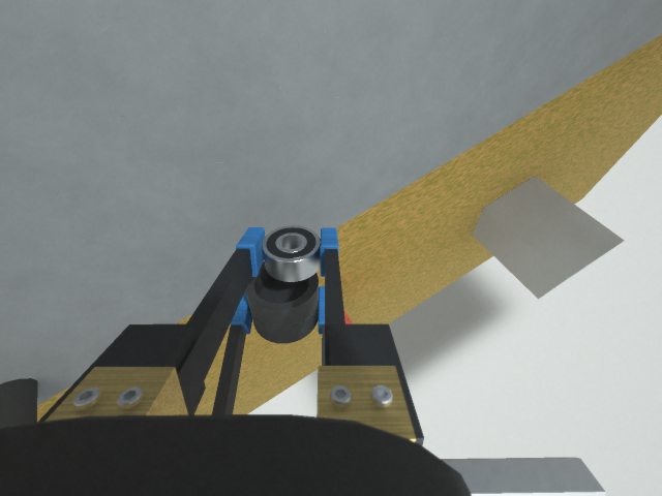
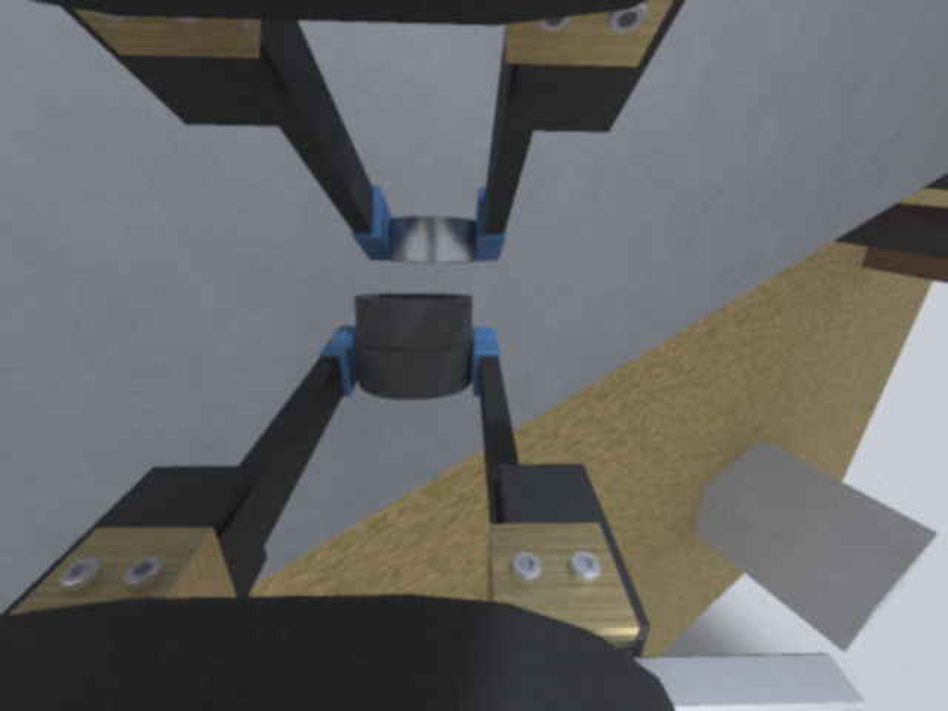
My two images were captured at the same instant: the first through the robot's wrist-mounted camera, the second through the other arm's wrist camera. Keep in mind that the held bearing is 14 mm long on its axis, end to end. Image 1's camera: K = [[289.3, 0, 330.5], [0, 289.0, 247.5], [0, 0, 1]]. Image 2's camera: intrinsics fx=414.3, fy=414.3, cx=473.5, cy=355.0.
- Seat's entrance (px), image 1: x=282, y=280
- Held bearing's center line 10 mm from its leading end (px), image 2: x=433, y=232

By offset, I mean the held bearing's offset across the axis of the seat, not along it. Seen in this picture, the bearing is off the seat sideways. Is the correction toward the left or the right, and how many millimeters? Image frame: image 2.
Toward the left, 6.8 mm
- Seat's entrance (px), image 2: x=414, y=295
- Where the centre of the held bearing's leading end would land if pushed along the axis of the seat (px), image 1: x=294, y=276
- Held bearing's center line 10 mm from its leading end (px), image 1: x=291, y=247
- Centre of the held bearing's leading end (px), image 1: x=293, y=261
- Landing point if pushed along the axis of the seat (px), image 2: x=433, y=295
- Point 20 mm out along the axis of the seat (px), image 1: x=278, y=254

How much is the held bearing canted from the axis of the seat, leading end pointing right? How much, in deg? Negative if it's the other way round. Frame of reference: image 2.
0
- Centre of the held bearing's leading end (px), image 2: x=433, y=262
